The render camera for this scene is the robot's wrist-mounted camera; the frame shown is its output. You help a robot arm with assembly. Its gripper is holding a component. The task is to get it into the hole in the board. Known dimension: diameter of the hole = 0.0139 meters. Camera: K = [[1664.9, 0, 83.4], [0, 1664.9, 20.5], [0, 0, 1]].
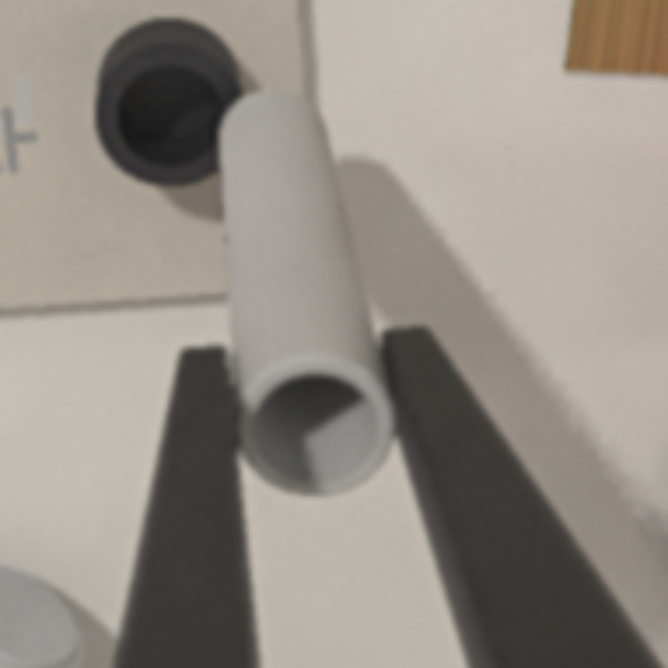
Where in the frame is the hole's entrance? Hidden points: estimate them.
[170, 116]
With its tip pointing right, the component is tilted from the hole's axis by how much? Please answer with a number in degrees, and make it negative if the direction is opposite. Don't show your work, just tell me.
1.3
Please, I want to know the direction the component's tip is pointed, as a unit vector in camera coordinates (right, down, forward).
[0.06, -0.28, 0.96]
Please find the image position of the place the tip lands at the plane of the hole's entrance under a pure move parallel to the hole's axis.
[271, 127]
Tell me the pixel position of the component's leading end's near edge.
[267, 89]
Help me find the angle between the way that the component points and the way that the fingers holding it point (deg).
4.1°
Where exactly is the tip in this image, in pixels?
[273, 139]
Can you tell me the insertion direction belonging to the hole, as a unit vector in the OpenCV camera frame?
[0.04, -0.27, 0.96]
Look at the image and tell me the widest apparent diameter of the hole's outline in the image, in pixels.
108 px
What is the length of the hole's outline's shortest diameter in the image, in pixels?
101 px
